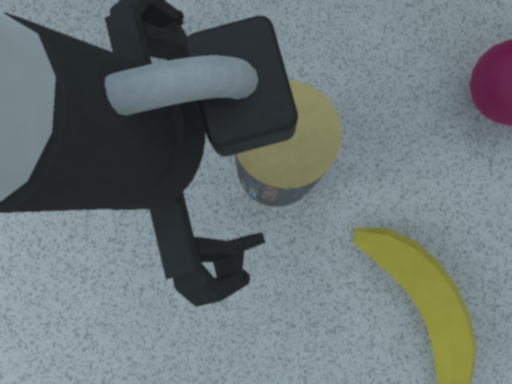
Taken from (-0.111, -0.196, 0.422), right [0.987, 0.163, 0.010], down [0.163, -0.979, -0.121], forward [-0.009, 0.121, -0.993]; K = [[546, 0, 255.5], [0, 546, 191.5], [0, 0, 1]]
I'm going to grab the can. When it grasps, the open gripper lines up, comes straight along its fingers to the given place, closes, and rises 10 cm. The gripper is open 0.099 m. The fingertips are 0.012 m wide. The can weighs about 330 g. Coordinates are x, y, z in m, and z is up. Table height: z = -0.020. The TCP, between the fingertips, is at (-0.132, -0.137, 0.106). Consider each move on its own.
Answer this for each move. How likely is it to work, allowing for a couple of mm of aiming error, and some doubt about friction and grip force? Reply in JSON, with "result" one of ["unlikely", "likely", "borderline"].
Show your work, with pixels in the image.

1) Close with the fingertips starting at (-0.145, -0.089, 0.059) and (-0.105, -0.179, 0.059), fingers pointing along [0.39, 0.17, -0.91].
Open fingertips: (227, 93) and (263, 234)
Their height above the table: 0.079 m
Way in: clear.
The fingers overlap it by 0.026 m from their tips.
They meet a corner or a slope.
That's too steep for friction to hold.
Answer: {"result": "unlikely"}

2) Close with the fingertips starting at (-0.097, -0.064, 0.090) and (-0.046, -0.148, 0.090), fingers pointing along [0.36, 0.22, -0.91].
Open fingertips: (306, 53) and (368, 198)
Their height above the table: 0.110 m
Way in: clear.
The fingers overlap it by 0.016 m from their tips.
They meet a corner or a slope.
That's too steep for friction to hold.
Answer: {"result": "unlikely"}

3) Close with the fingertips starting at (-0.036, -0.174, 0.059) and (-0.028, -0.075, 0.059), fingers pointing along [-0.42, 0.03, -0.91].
Open fingertips: (367, 243) and (399, 102)
Their height above the table: 0.079 m
Way in: clear.
Between the pads: nothing. They close 0.035 m to the side of it.
Answer: {"result": "unlikely"}

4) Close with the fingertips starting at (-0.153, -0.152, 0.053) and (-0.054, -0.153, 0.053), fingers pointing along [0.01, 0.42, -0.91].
Open fingertips: (200, 183) and (343, 209)
Their height above the table: 0.073 m
Way in: clear.
The fingers overlap it by 0.012 m from their tips.
They meet a corner or a slope.
That's too steep for friction to hold.
Answer: {"result": "unlikely"}

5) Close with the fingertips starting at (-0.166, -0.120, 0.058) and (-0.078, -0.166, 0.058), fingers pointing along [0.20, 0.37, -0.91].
Open fingertips: (189, 134) and (306, 221)
Their height above the table: 0.078 m
Way in: clear.
The fingers overlap it by 0.019 m from their tips.
They meet a corner or a slope.
That's too steep for friction to hold.
Answer: {"result": "unlikely"}

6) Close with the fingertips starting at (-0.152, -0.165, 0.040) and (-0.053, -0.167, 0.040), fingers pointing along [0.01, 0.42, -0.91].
Open fingertips: (201, 204) and (339, 230)
Their height above the table: 0.060 m
Way in: clear.
Between the pads: nothing. They close 0.009 m to the side of it.
Answer: {"result": "unlikely"}
